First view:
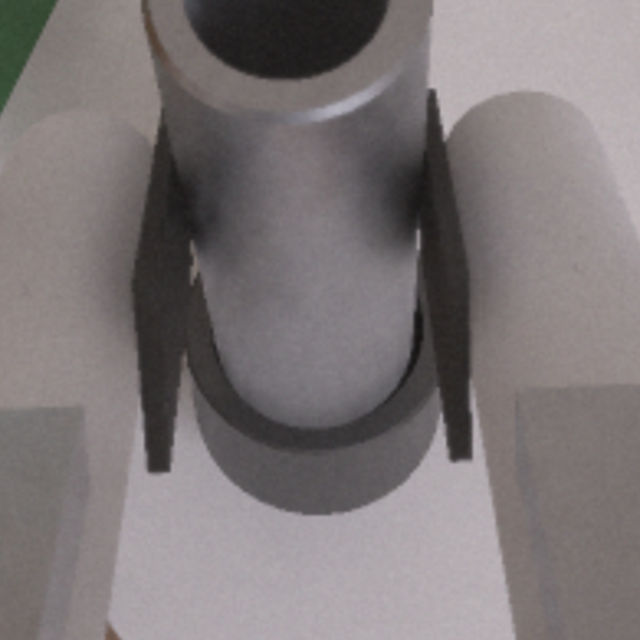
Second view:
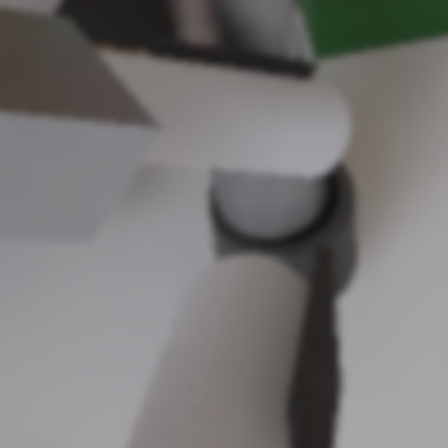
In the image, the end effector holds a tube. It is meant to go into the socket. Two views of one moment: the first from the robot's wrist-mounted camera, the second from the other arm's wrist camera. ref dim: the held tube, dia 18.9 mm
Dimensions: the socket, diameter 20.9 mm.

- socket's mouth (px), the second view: (281, 196)
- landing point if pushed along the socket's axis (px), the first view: (314, 341)
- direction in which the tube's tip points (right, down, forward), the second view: [0.05, 0.56, 0.83]
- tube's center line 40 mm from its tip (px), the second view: (240, 45)
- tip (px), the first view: (314, 332)
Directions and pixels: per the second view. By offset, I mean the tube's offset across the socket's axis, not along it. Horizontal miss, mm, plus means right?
-2 mm
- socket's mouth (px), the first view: (316, 324)
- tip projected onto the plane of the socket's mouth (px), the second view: (272, 200)
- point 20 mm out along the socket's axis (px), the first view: (315, 241)
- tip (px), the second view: (271, 192)
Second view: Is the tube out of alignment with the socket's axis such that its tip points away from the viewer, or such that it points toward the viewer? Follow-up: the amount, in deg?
away, 1°
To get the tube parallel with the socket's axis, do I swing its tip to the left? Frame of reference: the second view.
yes
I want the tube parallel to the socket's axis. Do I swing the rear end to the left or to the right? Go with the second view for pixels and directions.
right
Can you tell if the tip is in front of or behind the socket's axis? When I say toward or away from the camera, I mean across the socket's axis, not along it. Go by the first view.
in front
